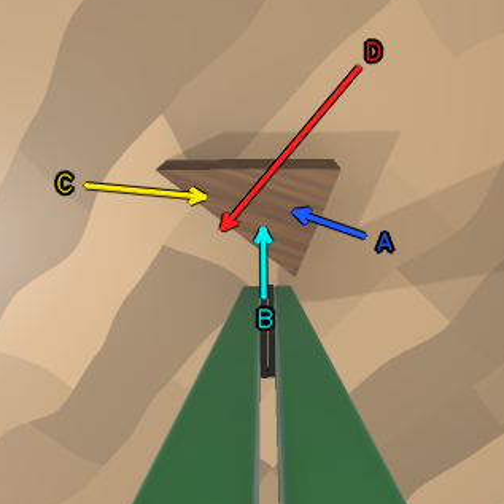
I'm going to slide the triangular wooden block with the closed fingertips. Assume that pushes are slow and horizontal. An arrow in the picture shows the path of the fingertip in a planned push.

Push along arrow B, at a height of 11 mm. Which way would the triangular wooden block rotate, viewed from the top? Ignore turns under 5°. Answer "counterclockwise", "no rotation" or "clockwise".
counterclockwise
